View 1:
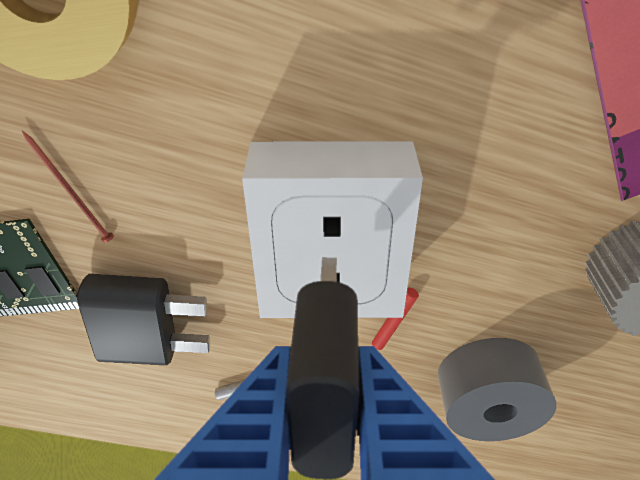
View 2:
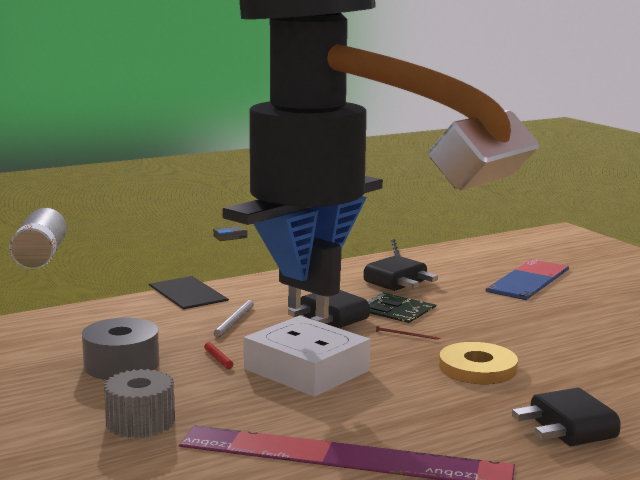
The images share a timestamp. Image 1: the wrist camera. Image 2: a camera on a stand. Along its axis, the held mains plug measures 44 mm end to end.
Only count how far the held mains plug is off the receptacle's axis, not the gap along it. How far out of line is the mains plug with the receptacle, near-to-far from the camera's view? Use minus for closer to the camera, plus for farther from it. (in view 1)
+0.7 mm

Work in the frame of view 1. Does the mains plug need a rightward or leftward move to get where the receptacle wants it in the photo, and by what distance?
Rightward, 0.9 mm

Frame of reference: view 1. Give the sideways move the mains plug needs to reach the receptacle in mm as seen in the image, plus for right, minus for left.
+0.9 mm

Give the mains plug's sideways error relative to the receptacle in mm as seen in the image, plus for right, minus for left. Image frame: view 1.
-0.9 mm

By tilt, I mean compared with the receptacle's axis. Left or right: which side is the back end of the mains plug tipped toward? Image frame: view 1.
Left

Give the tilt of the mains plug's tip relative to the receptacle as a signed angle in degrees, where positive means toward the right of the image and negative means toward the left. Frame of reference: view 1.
+2°

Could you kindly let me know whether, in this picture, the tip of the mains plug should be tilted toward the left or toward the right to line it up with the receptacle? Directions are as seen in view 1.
The tip should be tilted toward the left.
